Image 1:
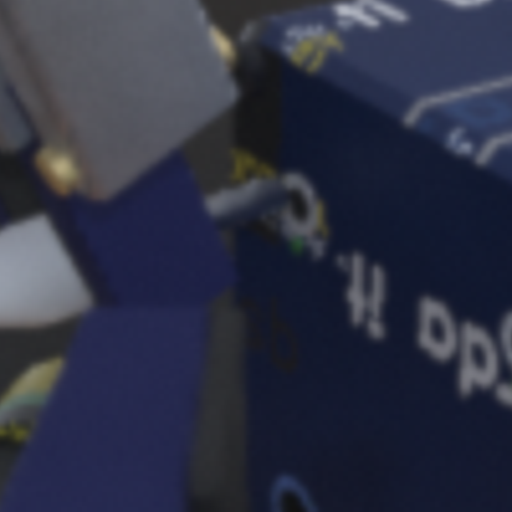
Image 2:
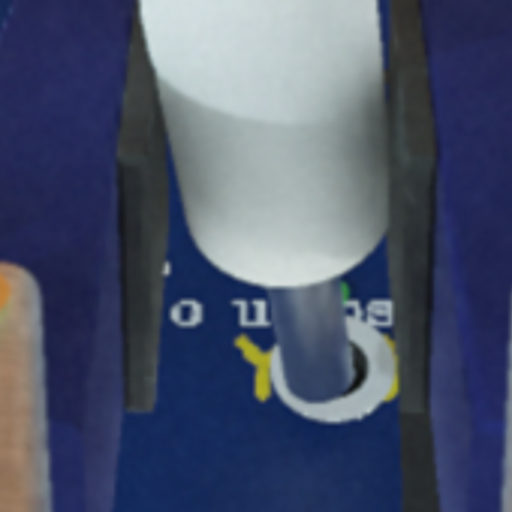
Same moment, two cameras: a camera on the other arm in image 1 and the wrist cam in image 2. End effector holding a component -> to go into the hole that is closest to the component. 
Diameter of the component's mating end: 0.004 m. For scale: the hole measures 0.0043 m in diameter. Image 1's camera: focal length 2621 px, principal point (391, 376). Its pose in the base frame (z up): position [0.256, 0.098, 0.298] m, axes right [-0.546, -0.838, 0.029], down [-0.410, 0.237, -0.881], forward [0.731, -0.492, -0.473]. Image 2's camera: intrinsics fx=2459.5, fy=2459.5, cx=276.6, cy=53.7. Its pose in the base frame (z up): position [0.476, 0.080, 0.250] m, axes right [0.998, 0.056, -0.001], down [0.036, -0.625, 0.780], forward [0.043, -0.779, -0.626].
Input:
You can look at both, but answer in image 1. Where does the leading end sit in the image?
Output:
(281, 192)
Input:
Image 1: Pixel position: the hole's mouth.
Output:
(298, 205)
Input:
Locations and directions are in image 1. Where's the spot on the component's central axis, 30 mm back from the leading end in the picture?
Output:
(61, 264)
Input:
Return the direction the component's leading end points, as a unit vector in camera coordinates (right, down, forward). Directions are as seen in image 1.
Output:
[0.74, -0.29, 0.60]
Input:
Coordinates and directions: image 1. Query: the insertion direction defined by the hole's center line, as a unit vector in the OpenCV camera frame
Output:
[0.81, -0.26, 0.53]
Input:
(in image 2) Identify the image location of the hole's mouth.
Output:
(332, 367)
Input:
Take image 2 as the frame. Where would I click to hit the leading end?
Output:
(319, 379)
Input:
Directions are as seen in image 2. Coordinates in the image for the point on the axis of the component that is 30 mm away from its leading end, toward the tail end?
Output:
(266, 52)
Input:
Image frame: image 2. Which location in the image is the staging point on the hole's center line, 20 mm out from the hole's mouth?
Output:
(339, 166)
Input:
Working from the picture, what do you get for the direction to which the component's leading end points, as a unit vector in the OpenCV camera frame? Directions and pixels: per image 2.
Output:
[0.10, 0.62, 0.78]
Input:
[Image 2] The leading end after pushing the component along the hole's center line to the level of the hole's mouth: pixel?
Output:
(318, 406)
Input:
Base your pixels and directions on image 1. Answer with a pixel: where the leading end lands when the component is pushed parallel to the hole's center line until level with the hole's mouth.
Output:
(303, 186)
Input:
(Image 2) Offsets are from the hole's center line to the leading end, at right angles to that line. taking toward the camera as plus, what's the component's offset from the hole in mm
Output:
+3 mm
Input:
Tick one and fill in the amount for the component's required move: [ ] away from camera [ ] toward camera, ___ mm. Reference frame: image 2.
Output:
Away from camera, 3 mm
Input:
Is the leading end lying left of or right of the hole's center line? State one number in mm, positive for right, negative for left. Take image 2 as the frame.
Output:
-1
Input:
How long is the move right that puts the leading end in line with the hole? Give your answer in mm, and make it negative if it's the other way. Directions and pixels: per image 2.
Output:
+1
